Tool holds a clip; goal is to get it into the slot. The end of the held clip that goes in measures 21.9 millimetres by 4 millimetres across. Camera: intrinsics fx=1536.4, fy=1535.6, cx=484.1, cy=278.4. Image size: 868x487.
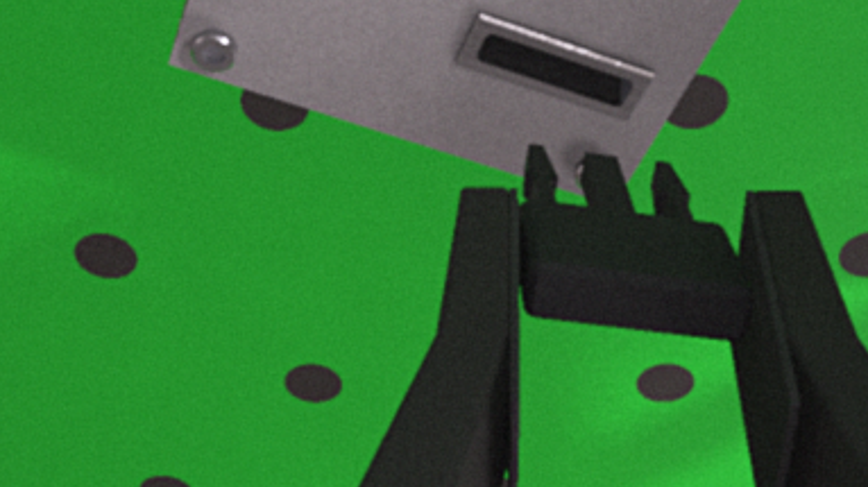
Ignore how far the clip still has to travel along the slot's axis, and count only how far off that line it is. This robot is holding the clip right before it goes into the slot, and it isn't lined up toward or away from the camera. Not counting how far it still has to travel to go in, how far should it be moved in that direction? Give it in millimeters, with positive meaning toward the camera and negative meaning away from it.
+2.7 mm

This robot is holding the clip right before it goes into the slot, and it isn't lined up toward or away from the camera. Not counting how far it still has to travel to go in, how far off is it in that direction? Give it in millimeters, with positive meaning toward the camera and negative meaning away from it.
-2.7 mm

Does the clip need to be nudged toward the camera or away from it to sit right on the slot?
Toward it

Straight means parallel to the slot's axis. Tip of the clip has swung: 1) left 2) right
1

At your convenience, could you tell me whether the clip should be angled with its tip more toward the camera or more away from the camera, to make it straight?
Toward

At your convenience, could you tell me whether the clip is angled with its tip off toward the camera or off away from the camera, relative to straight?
Away

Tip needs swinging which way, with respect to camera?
Toward the camera.

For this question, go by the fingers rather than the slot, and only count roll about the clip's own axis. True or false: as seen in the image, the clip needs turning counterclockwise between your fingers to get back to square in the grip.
True

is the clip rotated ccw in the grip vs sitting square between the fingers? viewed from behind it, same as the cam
no

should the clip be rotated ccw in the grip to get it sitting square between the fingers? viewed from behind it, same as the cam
yes

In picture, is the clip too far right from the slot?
Yes

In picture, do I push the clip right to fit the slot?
No

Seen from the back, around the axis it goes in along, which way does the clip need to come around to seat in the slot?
Clockwise

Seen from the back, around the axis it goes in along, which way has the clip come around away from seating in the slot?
Counterclockwise

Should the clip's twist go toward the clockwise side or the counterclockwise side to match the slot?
clockwise
